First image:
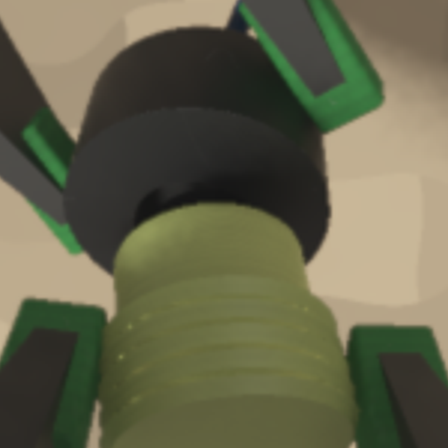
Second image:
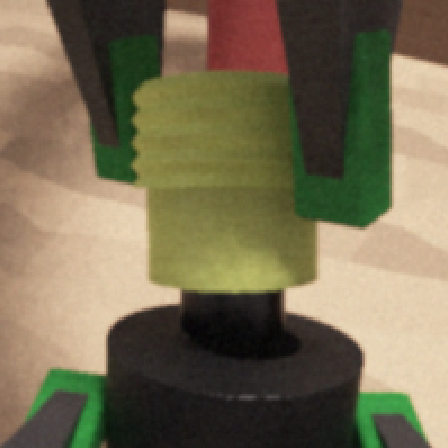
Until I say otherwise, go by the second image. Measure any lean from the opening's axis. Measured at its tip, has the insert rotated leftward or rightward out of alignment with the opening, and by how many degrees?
Rightward, 5°

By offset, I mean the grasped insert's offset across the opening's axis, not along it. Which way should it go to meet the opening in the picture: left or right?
Right

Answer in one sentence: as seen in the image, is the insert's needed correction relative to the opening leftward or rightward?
Its needed correction is rightward.

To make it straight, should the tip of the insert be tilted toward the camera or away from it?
The tip should be tilted 6° away from the camera.
